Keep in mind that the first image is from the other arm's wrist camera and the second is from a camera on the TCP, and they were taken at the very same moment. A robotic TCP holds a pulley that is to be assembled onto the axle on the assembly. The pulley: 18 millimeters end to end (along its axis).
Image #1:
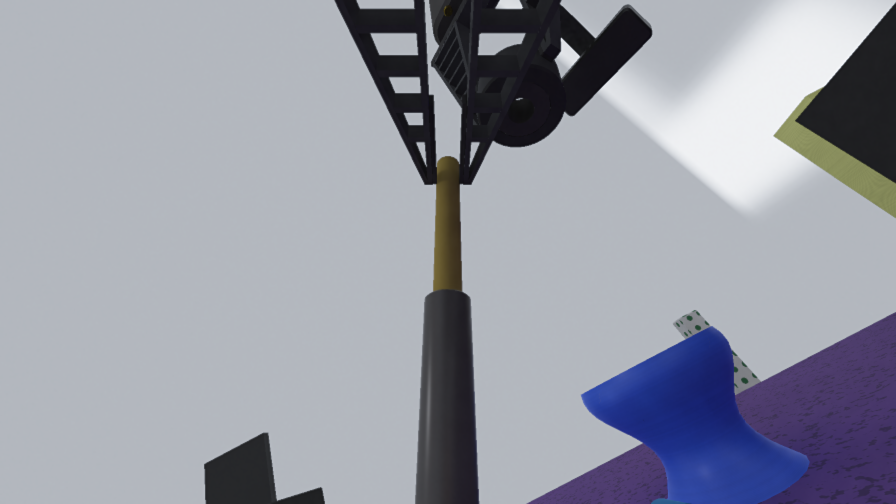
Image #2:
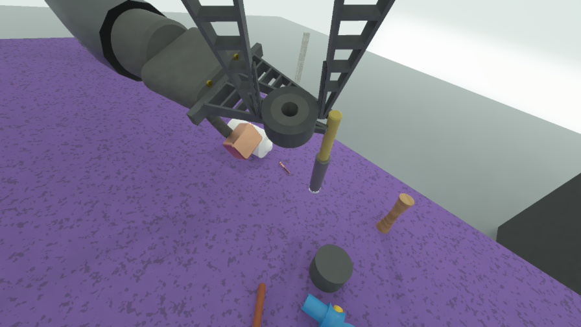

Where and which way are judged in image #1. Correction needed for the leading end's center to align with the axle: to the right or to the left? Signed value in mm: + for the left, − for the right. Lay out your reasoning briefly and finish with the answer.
Leading end at (520, 111), axle at (448, 163)
Gap along the axis ≈ 4.2 mm
Pushed straight on, it lands at (522, 118)
Its miss has a component of 77.7 px to the right
Scale that way ≈ 2.66 px/mm
Offset = 77.7 / 2.66 = 29.2 mm
Final answer: 29.2
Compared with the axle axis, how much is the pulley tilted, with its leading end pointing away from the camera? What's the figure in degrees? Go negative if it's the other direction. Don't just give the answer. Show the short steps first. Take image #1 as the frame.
Leading end at (520, 111)
10 mm back along its center line: (519, 97)
If it were straight, that would be at (517, 95)
The difference has a component of 1.9 px further from the camera
At about 2.48 px/mm, that's 1.9 / 2.48 = 0.8 mm
Its rear end leans asin(0.8 / 10) = 5° that way, so its leading end points nearer to the camera
Final answer: -5
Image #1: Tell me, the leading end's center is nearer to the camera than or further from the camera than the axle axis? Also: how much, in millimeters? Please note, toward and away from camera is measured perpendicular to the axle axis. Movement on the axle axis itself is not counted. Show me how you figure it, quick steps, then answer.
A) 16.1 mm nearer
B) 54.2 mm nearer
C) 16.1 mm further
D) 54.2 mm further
Image #1: leading end at (520, 111), axle at (448, 163)
Image #2: leading end at (289, 125), axle at (335, 114)
Let g be the gap along the axis, d the offset away from image #1's camera, and s the offset to the right in image #1
s ≈ 29.2 mm
In image #1 it looks 18.3 mm out along the axis: 0.65 g - 0.75 d + 0.12 s = 18.3
In image #2 it looks -25.5 mm across the axis (right is positive): 0.93 d - 0.36 s = -25.5
Solving: g = 4.2 mm, d = -16.1 mm
Final answer: A
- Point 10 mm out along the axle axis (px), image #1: (448, 147)
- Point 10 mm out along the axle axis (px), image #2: (338, 103)
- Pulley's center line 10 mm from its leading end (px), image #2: (289, 116)
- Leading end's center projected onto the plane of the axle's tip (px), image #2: (289, 129)
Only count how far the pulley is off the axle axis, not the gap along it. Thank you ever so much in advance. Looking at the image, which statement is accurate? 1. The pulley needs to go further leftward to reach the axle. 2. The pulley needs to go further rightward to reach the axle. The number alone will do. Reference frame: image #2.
2
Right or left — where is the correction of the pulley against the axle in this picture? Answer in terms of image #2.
Right
